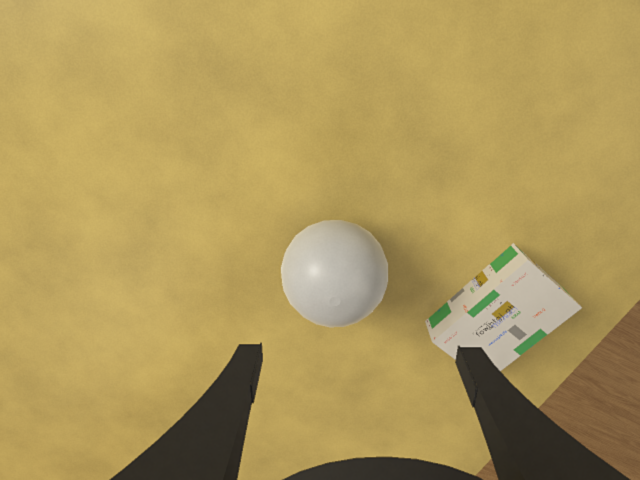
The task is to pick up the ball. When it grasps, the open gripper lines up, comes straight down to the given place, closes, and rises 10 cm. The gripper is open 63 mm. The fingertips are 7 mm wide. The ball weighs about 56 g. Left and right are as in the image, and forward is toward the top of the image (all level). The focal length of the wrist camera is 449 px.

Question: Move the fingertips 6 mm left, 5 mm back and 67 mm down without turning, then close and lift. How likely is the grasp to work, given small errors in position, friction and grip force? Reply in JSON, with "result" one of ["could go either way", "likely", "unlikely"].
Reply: {"result": "unlikely"}

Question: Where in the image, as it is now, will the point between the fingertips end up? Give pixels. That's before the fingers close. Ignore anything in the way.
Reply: [338, 268]
